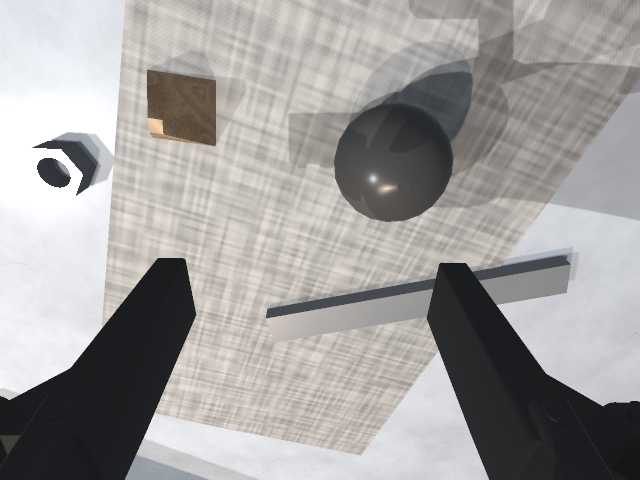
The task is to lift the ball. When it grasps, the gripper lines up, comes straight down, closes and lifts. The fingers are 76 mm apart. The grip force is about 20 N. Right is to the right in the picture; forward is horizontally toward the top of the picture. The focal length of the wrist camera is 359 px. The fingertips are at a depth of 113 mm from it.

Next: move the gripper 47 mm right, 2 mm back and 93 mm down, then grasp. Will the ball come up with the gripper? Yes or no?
No
